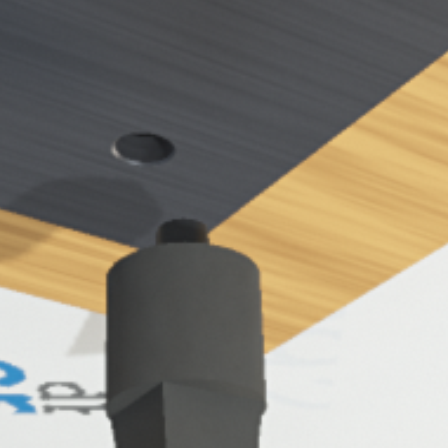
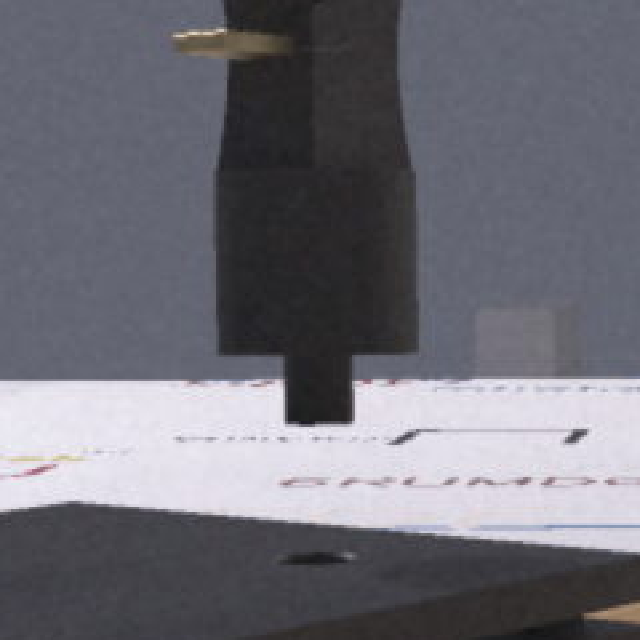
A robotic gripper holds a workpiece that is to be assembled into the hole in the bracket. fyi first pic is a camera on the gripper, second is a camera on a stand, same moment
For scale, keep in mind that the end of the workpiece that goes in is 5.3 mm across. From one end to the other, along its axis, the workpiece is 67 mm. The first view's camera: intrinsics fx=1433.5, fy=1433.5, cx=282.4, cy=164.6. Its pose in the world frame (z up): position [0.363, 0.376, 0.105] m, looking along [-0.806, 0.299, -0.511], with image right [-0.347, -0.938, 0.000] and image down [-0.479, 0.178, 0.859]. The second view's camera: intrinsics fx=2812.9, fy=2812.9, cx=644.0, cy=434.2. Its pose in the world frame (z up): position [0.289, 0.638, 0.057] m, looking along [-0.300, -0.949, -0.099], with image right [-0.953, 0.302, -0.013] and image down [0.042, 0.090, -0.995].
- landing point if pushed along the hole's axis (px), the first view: (185, 148)
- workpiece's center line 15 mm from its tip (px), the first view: (185, 370)
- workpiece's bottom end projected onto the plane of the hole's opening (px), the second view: (322, 550)
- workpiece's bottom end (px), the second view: (319, 424)
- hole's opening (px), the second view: (315, 558)
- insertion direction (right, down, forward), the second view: [0.01, 1.00, 0.10]
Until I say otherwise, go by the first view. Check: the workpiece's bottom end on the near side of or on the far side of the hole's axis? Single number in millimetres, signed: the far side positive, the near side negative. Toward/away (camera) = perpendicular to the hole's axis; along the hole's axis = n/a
-0.6
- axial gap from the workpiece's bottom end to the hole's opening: 9.6 mm
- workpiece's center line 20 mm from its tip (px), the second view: (315, 158)
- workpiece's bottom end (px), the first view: (182, 230)
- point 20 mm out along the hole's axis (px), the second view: (308, 289)
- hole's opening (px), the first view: (143, 149)
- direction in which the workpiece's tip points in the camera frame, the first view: [-0.06, -0.86, 0.51]
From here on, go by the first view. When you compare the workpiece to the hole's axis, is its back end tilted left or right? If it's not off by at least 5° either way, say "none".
none
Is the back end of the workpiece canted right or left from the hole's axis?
right
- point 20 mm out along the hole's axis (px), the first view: (133, 327)
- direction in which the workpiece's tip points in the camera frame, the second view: [0.01, 1.00, 0.04]
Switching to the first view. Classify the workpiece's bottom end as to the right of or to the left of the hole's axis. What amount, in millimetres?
4.3 mm right
